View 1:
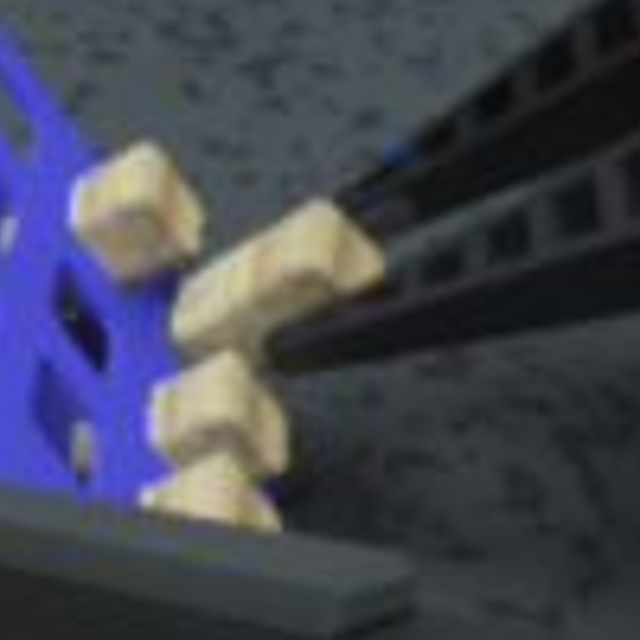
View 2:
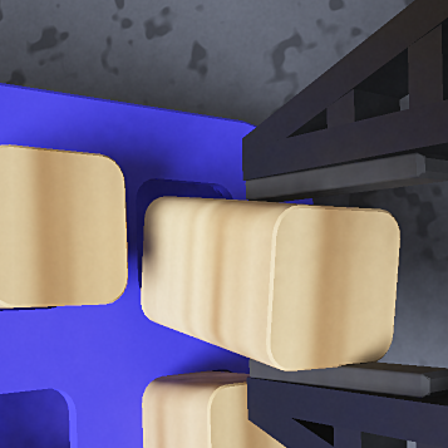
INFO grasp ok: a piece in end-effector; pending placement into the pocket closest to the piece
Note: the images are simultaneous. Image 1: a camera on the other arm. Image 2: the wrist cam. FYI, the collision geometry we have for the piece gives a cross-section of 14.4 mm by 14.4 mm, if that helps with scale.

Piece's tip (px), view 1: (209, 336)
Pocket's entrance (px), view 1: (191, 350)
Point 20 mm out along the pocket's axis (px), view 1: (307, 293)
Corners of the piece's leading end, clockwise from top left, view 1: (185, 273), (249, 338), (234, 400), (167, 334)
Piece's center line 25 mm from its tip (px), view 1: (341, 259)
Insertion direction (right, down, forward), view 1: [-0.78, 0.47, 0.41]
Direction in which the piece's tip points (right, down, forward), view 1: [-0.65, 0.50, 0.57]
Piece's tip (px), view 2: (198, 260)
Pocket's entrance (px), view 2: (189, 242)
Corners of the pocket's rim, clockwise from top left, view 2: (134, 176), (234, 185), (238, 301), (138, 305)
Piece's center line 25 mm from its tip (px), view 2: (331, 287)
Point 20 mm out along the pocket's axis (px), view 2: (303, 227)
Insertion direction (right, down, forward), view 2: [-0.66, 0.04, 0.75]
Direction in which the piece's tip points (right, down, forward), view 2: [-0.54, -0.12, 0.84]
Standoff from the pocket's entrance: 4.7 mm
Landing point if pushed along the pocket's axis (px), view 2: (175, 262)
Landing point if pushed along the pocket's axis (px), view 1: (182, 349)

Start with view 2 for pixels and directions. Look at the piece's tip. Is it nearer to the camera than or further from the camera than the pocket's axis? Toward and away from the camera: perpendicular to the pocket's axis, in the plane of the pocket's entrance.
Nearer

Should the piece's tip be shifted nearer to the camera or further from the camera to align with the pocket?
Further

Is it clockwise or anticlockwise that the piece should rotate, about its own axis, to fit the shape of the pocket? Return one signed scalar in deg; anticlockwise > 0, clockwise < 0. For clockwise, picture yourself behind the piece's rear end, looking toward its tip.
0

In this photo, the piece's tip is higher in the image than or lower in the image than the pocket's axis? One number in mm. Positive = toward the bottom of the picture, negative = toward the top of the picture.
+2.3

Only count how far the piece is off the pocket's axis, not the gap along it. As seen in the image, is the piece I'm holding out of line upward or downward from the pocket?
downward

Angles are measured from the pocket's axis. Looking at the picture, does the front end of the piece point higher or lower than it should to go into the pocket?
higher

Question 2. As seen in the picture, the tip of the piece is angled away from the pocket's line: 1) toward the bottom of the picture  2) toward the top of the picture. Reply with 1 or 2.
2

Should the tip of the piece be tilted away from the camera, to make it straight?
No
